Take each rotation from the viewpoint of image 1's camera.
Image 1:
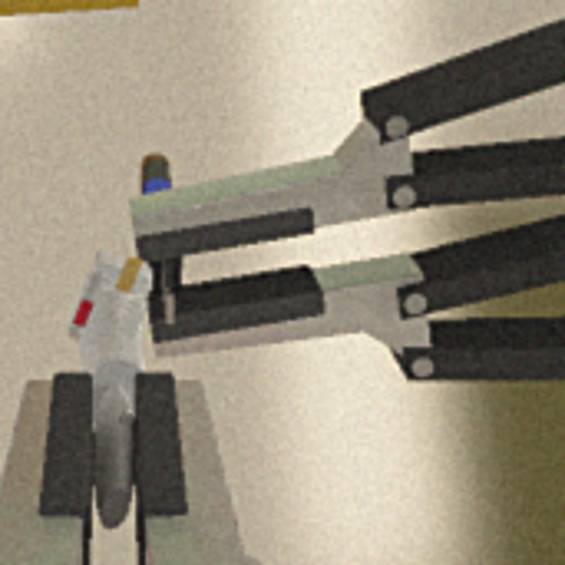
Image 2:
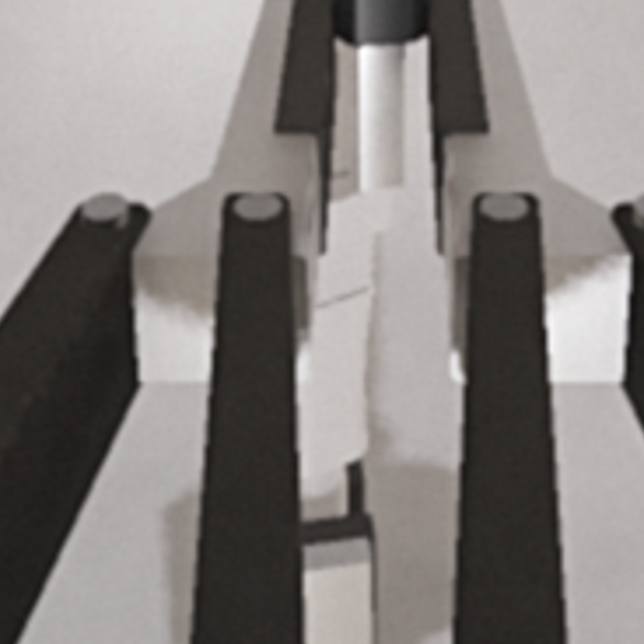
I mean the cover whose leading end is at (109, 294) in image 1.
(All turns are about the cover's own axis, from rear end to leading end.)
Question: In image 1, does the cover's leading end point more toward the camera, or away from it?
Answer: away
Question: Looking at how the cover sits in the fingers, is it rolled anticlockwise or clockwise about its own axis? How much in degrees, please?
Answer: 22° clockwise
